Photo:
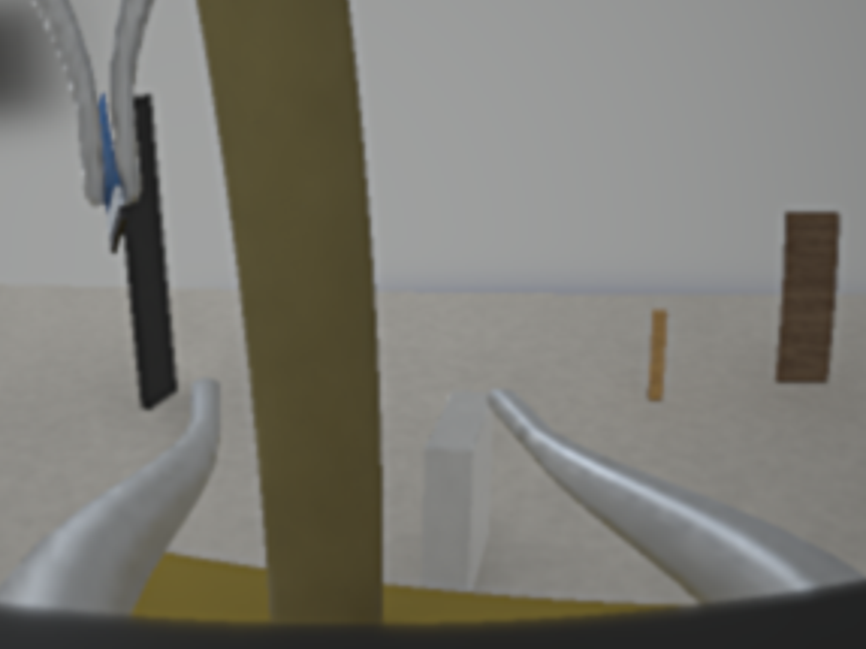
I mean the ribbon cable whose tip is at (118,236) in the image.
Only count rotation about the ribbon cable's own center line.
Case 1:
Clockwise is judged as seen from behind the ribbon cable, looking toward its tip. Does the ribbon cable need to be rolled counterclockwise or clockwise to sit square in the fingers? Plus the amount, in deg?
clockwise, 17°
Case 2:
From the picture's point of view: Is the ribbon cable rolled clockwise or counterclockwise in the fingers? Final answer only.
clockwise
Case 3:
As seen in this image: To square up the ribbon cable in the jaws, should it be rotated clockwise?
no
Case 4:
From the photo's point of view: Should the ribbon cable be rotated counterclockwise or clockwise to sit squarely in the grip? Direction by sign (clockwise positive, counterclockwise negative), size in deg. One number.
-17
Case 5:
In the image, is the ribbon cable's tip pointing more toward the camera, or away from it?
toward
